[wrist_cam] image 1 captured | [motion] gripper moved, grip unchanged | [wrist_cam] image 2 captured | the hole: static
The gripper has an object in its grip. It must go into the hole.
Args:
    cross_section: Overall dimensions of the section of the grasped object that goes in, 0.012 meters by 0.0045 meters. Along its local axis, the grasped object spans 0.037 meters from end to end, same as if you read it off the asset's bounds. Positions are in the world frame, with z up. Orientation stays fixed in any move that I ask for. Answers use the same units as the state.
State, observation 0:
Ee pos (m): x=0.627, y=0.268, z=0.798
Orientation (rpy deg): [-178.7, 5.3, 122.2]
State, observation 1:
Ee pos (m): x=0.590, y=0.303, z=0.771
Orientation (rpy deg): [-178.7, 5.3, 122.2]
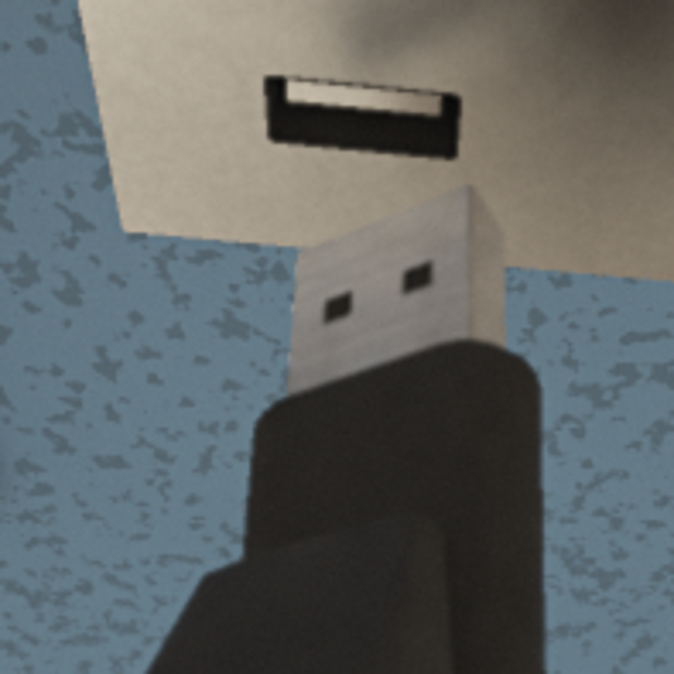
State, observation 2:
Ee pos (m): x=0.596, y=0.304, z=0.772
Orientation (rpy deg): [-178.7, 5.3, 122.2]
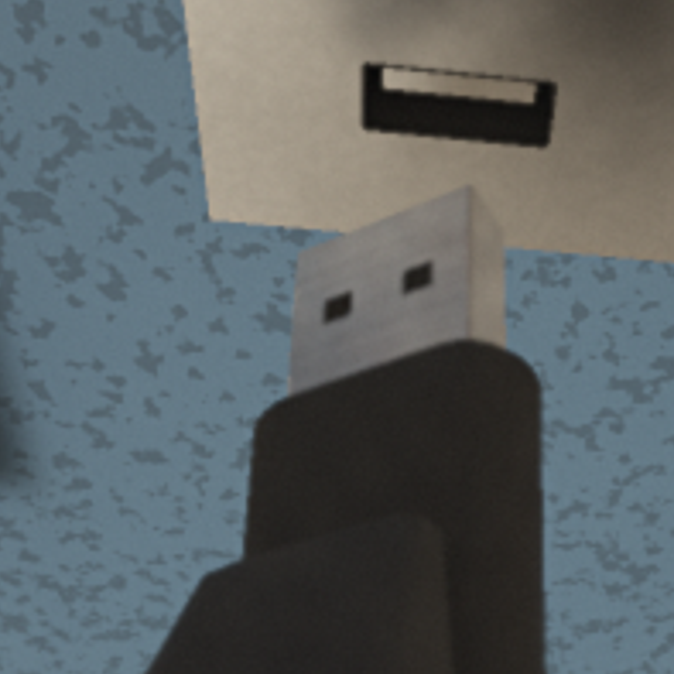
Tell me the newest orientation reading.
[-178.7, 5.3, 122.2]

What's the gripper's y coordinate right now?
0.304 m

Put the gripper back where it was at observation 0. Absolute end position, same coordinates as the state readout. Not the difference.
x=0.627, y=0.268, z=0.798
